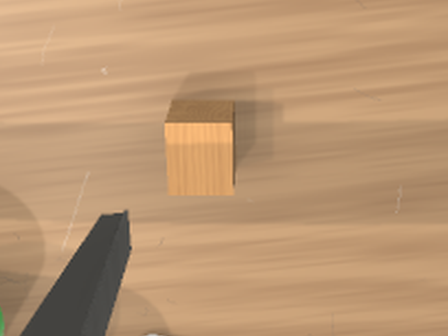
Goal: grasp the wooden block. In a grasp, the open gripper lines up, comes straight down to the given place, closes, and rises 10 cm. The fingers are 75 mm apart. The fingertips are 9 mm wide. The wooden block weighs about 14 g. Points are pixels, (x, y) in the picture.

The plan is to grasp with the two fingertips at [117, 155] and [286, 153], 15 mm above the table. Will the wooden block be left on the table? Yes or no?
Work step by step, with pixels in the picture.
Way in: clear.
The fingers overlap it by 7 mm from their tips.
Width at the pads: 28 mm
Once gripped, the pads press on it head-on.
Weight: about 14 g
Center of mass: [202, 146], 1 mm horizontally from the middle of where it's gripped
The pads can hold that.
Answer: No
